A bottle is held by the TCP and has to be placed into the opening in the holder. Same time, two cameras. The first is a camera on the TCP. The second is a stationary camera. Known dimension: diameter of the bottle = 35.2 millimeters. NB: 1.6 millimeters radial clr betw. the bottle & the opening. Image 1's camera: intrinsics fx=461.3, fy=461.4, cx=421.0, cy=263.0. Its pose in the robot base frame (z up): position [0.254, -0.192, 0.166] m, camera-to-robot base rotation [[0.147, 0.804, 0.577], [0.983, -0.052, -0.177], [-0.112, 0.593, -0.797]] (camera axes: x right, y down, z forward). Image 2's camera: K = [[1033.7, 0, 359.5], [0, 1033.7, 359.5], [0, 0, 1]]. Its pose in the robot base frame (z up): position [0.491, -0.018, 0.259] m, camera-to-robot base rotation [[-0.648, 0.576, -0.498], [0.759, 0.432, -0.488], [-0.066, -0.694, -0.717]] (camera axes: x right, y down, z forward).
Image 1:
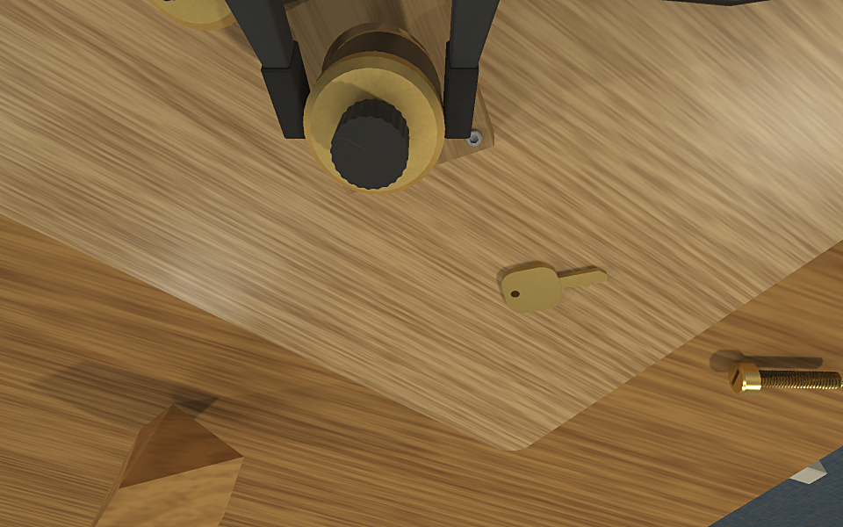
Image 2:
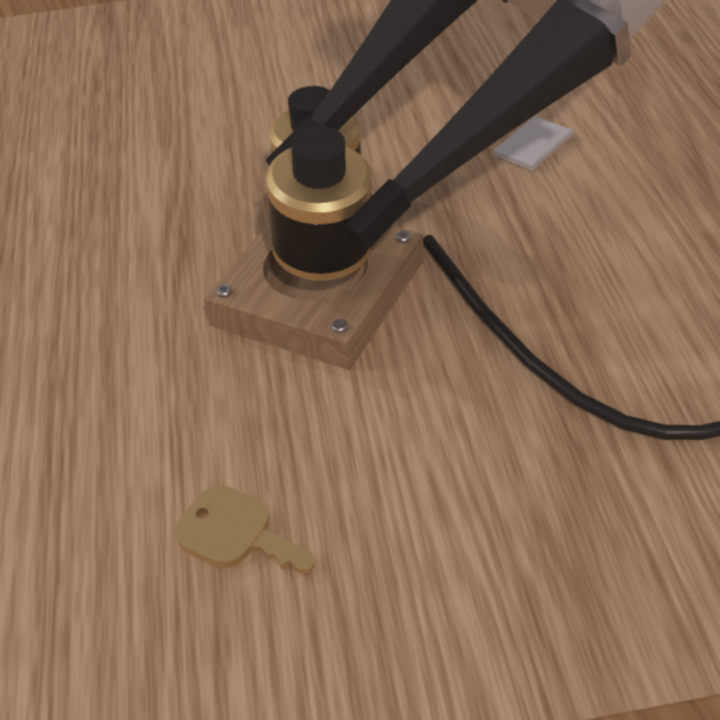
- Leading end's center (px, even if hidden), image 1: (383, 91)
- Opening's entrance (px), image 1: (379, 88)
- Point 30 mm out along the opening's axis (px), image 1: (358, 120)
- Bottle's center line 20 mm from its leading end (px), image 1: (378, 113)
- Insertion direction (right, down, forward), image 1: [0.11, -0.59, 0.80]
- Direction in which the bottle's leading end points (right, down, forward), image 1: [0.00, -0.60, 0.80]
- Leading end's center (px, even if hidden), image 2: (321, 248)
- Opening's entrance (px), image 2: (315, 264)
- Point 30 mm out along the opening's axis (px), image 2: (307, 197)
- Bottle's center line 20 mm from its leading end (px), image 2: (320, 207)
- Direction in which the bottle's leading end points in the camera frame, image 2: [-0.01, 0.63, 0.78]
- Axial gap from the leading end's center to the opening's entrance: 0.81 cm
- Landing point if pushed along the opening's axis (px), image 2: (323, 265)
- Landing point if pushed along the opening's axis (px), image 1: (387, 83)
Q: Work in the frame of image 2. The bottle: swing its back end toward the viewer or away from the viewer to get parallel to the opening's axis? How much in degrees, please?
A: Away, 5°
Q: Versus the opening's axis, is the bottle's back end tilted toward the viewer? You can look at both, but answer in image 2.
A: Yes
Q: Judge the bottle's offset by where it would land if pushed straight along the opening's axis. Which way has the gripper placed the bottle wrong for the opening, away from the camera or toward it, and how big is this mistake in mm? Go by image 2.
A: Toward the camera, 1.5 mm.
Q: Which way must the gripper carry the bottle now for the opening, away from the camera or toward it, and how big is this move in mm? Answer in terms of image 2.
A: Away from the camera, 1.5 mm.
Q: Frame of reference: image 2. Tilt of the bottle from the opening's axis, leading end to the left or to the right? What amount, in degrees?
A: Left, 4°
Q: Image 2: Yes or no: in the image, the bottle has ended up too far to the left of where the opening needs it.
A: No
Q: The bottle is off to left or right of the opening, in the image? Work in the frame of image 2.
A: Right
